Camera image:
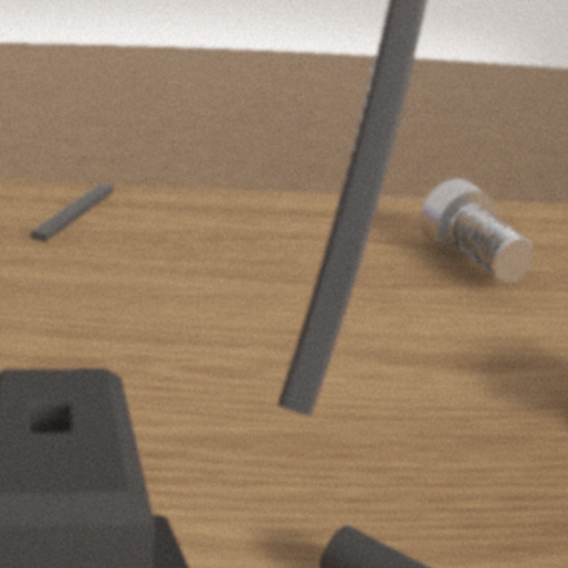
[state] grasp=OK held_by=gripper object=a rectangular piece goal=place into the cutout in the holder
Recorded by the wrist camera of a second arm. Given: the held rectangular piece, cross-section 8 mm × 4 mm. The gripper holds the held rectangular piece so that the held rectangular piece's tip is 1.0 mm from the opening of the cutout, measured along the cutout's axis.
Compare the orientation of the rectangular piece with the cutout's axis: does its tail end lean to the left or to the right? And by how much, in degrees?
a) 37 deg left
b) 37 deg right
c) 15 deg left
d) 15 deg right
d
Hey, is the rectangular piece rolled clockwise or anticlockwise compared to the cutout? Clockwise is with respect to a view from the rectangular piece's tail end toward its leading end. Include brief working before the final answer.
Across its leading end, its midline runs from (279, 396) to (312, 406)
Matched to the cutout, that would run from (279, 398) to (312, 404)
So it's rolled about 19° clockwise
Answer: clockwise
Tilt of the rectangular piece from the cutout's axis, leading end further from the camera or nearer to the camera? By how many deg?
3 deg nearer
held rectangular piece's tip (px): (296, 401)
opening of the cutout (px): (50, 416)
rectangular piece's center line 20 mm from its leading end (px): (349, 230)
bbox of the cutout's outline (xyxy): [28, 402, 71, 432]
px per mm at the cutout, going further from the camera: 3.8
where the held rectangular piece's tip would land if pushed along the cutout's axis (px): (295, 409)
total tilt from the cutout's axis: 15 deg
